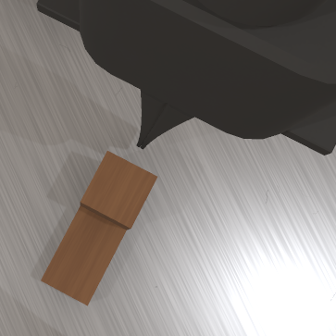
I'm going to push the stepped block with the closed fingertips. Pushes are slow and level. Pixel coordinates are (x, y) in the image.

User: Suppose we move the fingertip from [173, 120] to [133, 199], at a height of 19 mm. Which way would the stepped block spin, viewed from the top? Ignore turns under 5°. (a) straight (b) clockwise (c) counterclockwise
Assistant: b
